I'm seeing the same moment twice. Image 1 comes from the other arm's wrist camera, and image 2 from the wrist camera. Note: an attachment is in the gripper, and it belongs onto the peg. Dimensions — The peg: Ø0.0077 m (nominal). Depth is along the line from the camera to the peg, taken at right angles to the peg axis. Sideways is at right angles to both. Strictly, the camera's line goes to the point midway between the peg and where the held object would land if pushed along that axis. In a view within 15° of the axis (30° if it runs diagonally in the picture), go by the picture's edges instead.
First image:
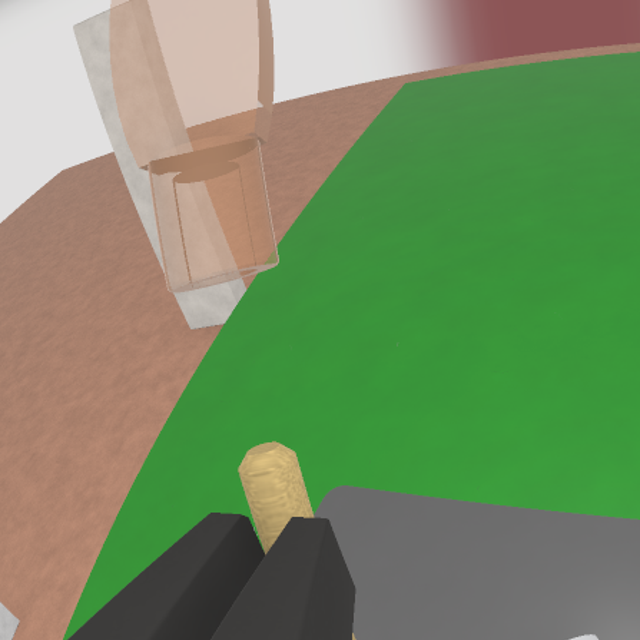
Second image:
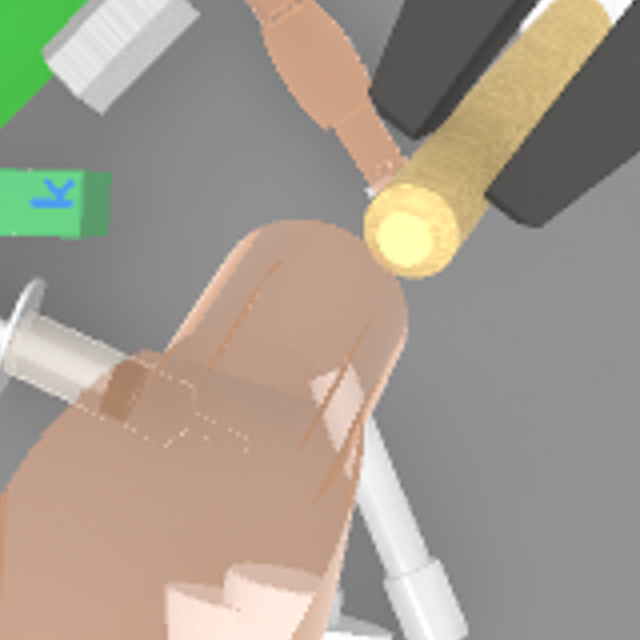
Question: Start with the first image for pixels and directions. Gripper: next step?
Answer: Tilt the attachment's back end 6.7 deg towards the camera, pivoting on its leading end. Move the attachment 3.3 mm away from the camera. Then guide it straight on.
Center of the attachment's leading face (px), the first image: x=224, y=278
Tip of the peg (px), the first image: x=263, y=448
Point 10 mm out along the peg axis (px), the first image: x=242, y=368
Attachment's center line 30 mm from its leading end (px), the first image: x=191, y=27
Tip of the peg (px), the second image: x=404, y=239
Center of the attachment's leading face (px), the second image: x=313, y=306
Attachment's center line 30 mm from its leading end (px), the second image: x=159, y=581
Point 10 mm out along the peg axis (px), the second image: x=365, y=289
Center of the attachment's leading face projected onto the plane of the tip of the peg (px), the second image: x=402, y=199
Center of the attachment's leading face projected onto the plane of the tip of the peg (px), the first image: x=265, y=455
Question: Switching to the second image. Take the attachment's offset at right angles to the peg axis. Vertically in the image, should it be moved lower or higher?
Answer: Lower
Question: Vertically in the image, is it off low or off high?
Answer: High
